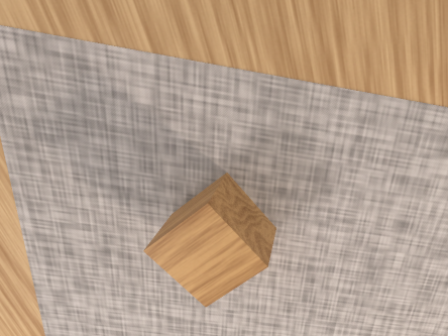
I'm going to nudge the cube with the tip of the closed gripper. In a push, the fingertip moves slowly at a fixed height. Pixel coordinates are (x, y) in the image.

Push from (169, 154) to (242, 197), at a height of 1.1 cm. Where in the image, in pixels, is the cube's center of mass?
(216, 238)

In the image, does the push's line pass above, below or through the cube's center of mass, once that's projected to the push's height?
Above it

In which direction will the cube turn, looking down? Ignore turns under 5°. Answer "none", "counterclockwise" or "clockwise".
clockwise
